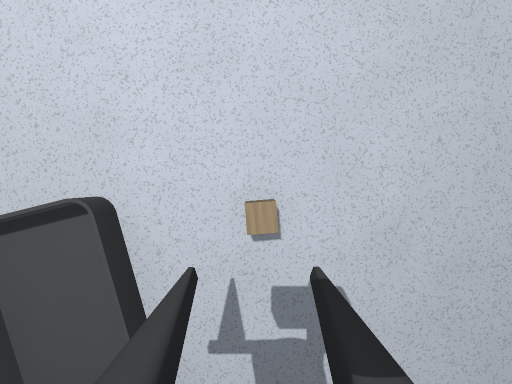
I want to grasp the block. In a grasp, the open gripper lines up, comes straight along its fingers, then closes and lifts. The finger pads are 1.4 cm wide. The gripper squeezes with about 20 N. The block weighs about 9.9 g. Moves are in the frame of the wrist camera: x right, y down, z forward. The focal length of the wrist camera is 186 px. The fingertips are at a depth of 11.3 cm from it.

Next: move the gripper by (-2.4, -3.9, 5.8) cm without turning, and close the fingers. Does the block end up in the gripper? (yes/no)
no
